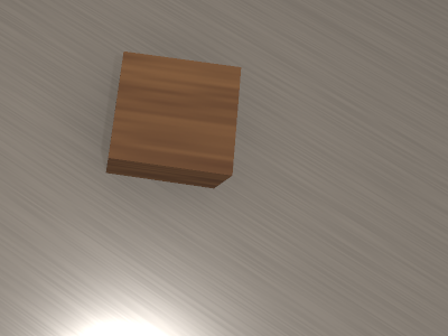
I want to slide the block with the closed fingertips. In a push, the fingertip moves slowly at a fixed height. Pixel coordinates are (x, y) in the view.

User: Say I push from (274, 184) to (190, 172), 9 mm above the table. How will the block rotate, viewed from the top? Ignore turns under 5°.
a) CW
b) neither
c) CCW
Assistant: a
